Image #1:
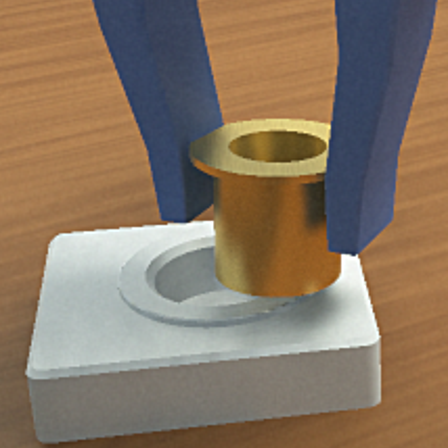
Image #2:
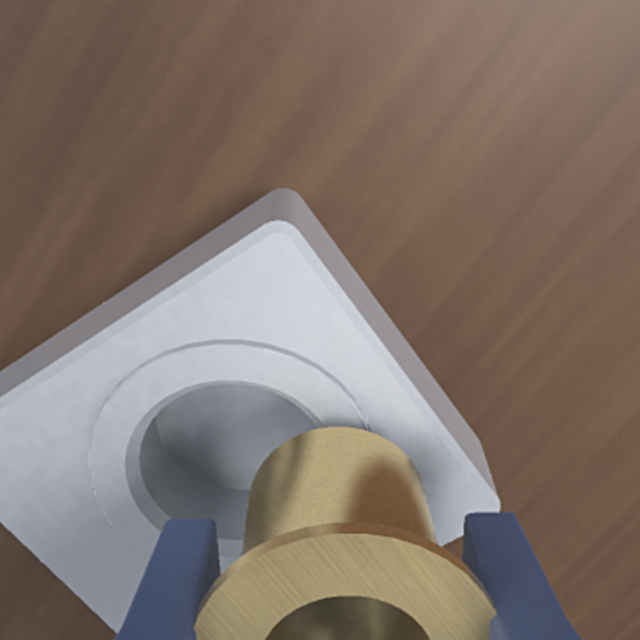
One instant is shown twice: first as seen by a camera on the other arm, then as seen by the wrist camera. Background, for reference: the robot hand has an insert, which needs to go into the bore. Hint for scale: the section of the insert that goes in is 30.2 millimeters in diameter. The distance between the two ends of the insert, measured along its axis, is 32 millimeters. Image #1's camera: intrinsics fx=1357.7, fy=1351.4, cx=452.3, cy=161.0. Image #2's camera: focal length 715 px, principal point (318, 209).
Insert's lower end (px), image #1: (278, 270)
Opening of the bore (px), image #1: (222, 268)
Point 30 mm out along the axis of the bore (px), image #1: (212, 158)
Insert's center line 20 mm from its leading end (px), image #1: (278, 193)
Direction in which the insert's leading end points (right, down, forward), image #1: [-0.04, 0.94, 0.34]
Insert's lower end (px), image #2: (337, 505)
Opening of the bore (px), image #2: (232, 473)
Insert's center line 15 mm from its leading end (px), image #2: (341, 571)
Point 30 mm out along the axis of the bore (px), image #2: (207, 623)
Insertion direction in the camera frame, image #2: [0.00, -0.33, 0.94]
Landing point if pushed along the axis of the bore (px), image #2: (336, 486)
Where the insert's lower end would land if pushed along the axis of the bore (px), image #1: (279, 287)
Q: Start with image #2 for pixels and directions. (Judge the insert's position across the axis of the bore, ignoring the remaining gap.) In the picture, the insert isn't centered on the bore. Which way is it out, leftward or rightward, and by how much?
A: Rightward, 18 mm
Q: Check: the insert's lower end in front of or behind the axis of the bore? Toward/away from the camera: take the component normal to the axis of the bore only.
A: Behind
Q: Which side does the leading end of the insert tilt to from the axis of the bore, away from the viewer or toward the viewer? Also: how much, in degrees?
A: 4.8° away
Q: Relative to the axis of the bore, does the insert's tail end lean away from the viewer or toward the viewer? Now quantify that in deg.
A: 4.8° toward
